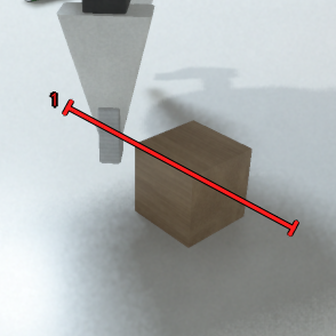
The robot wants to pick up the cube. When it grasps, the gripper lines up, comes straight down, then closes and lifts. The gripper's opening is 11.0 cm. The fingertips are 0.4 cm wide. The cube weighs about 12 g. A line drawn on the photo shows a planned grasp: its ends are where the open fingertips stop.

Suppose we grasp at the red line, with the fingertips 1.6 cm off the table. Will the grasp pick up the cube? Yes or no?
Yes
